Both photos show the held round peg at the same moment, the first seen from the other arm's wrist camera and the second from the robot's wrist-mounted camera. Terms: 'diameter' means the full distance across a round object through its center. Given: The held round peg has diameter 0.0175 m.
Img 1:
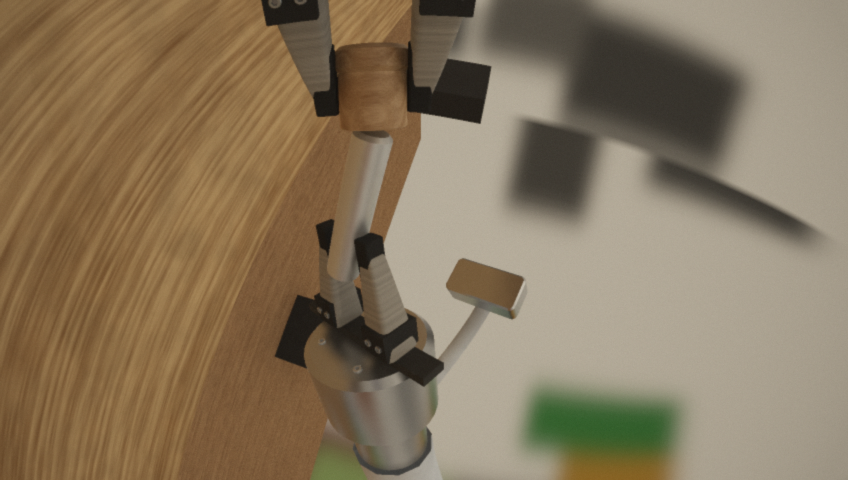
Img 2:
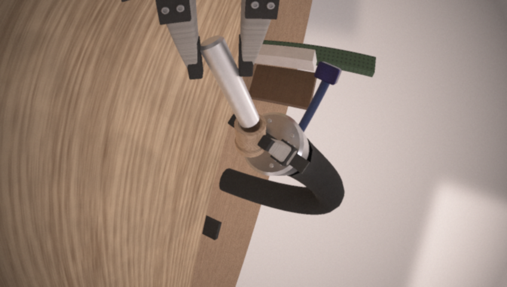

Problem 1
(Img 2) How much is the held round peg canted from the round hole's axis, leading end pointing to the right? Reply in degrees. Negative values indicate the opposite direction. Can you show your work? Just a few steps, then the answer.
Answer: Leading end at (250, 121)
50 mm back along its center line: (226, 74)
If it were straight, that would be at (248, 73)
The difference has a component of 22.2 px to the left
At about 1.46 px/mm, that's 22.2 / 1.46 = 15.2 mm
Its back end leans asin(15.2 / 50) = 18° that way, so its leading end points to the right
=> +18
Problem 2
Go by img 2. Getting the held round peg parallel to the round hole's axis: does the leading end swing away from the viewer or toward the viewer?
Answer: Away
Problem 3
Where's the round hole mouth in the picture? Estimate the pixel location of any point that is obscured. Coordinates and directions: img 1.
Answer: (373, 126)
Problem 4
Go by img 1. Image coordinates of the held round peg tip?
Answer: (373, 131)
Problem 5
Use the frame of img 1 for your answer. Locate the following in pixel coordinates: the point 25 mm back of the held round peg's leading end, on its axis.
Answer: (361, 184)
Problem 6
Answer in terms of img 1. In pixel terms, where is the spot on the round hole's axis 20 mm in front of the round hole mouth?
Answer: (375, 172)
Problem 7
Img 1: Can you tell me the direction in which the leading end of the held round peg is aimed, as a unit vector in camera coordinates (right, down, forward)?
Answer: [0.29, -0.80, -0.53]
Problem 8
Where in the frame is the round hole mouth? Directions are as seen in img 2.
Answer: (250, 123)
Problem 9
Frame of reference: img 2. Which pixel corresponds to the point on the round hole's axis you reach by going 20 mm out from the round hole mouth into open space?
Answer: (249, 106)
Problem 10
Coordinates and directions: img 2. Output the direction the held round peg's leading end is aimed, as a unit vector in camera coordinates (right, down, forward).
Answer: [0.32, 0.59, 0.74]
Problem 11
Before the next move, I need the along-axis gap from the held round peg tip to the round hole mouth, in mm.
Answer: 2.3
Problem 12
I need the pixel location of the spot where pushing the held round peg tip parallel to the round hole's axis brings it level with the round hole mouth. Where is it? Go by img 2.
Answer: (250, 123)
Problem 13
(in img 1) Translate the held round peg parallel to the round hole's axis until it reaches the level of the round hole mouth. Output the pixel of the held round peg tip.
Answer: (373, 126)
